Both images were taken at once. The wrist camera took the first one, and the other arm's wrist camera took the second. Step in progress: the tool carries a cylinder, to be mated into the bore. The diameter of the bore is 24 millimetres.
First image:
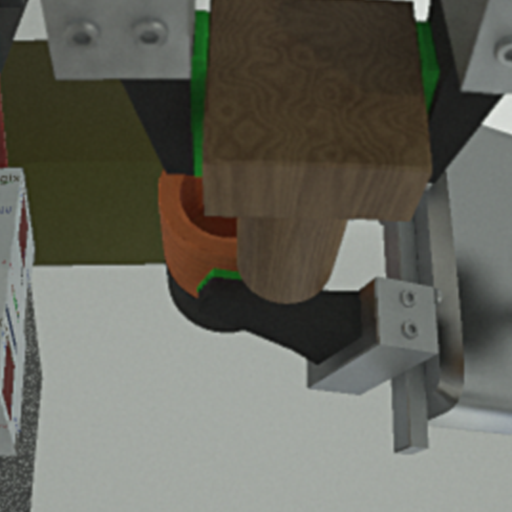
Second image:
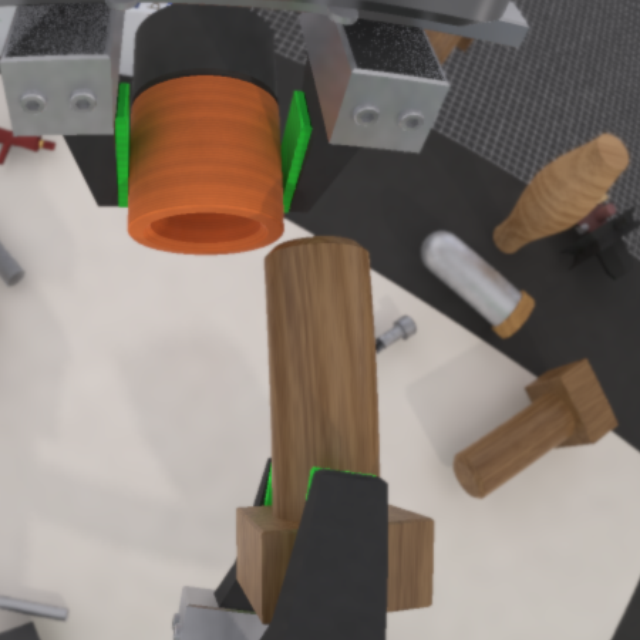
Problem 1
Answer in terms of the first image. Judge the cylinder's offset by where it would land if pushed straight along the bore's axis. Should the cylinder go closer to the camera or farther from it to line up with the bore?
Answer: Farther
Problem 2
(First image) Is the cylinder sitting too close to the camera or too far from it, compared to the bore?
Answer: Too close
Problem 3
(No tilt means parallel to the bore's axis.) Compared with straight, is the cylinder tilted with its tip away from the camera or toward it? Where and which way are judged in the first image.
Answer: It's tilted with its tip away from the camera.
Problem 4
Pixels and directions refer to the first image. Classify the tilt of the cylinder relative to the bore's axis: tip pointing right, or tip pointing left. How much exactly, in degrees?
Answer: right, 1°
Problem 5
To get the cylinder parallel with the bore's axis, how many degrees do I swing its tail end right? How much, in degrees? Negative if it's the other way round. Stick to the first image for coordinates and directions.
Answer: +1
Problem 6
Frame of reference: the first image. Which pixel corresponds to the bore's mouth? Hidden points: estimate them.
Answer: (230, 189)
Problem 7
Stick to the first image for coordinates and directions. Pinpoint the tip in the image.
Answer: (285, 261)
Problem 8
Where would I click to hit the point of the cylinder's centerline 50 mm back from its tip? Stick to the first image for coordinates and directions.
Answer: (304, 140)
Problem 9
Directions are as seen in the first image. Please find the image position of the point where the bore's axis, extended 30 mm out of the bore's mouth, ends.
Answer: (234, 116)
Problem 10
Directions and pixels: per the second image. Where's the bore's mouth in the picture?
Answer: (205, 234)
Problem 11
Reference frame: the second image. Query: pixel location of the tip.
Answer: (315, 248)
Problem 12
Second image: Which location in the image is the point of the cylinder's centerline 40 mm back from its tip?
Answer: (325, 449)
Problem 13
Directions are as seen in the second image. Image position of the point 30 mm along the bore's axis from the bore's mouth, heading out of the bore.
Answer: (205, 372)
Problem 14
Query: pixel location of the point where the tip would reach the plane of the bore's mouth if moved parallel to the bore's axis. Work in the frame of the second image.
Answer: (314, 219)
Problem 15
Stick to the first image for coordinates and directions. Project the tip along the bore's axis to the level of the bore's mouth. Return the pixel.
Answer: (282, 272)
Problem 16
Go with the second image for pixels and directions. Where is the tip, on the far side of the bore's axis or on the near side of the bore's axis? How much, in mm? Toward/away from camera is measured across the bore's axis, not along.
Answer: near side, 8.1 mm
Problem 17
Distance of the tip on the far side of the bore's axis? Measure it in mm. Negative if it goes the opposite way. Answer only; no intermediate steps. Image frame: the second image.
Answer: -8.1
